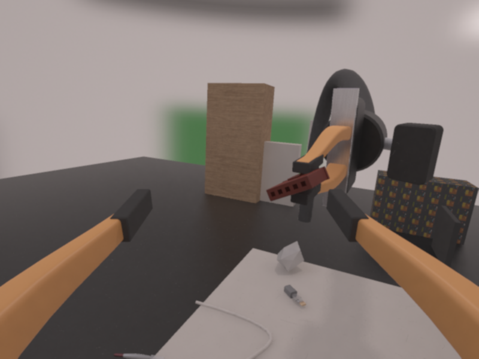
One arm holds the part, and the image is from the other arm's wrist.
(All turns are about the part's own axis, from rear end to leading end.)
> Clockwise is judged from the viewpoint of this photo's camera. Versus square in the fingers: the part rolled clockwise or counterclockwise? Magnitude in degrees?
Counterclockwise, 28.8°

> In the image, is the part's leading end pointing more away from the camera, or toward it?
Toward
